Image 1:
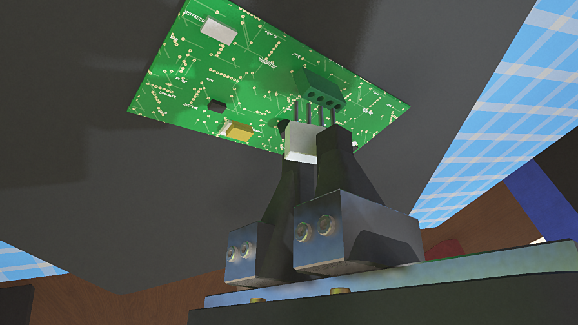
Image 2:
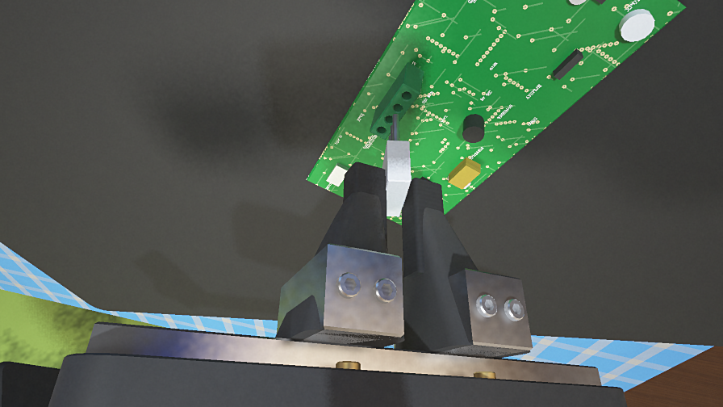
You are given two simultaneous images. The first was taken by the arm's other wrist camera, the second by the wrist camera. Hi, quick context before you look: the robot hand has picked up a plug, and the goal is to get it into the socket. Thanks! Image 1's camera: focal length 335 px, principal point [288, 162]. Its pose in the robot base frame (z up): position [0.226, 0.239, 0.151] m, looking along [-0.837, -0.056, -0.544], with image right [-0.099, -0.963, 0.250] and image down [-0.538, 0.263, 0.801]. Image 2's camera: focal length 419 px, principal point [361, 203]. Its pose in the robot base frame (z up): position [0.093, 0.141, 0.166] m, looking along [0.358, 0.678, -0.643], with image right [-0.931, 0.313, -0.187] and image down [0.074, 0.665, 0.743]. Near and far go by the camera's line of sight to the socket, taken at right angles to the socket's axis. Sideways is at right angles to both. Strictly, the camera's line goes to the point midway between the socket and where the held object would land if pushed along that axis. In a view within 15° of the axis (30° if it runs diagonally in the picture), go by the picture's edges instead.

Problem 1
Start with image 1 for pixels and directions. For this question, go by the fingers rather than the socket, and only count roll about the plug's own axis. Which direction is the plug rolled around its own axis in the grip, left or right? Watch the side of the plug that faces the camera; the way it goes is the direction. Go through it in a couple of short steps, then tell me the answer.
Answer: Across its leading end, its midline runs from [293, 101] to [334, 110]
Square in the fingers, that would run from [297, 96] to [329, 114]
So it's rolled about 22° left
=> left

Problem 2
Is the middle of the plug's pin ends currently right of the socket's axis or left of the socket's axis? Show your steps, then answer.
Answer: Leading end at [314, 105], socket at [325, 101]
Gap along the axis ≈ 2.1 mm
Pushed straight in, it lands at [312, 102]
Its miss has a component of 11.5 px left
Scale that way ≈ 2.58 px/mm
Offset = 11.5 / 2.58 = 4.5 mm
=> left

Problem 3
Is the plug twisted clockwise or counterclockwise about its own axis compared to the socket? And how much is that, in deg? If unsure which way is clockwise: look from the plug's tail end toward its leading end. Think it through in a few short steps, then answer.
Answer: Across its leading end, its midline runs from [293, 101] to [334, 110]
Matched to the socket, that would run from [297, 96] to [329, 114]
So it's rolled about 22° counterclockwise
=> counterclockwise, 22°

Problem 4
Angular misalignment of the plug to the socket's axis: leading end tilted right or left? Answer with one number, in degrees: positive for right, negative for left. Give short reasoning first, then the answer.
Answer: Leading end at [314, 105]
20 mm back along its center line: [315, 151]
If it were straight, that would be at [330, 146]
The difference has a component of 16.0 px left
At about 2.82 px/mm, that's 16.0 / 2.82 = 5.7 mm
Its tail end leans asin(5.7 / 20) = 17° that way, so its leading end points right
=> 17

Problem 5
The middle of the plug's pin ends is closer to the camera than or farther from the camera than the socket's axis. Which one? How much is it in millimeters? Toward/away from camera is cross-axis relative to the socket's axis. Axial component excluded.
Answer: closer, 2.5 mm

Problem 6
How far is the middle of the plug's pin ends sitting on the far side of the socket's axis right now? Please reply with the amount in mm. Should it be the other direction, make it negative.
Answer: -2.5

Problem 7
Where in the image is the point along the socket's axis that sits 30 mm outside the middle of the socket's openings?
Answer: [351, 162]

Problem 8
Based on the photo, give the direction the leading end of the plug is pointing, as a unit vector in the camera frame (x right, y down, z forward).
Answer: [0.01, -0.89, 0.46]

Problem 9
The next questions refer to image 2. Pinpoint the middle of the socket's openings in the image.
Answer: [393, 114]

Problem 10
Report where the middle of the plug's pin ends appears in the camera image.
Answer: [392, 132]

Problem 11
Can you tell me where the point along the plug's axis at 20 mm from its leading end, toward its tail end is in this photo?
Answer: [394, 188]

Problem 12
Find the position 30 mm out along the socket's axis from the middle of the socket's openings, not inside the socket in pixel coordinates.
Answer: [377, 185]

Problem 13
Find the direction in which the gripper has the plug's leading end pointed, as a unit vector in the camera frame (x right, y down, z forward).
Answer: [0.01, -0.89, 0.46]

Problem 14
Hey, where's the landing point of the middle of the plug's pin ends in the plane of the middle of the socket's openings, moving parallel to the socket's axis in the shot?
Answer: [393, 127]
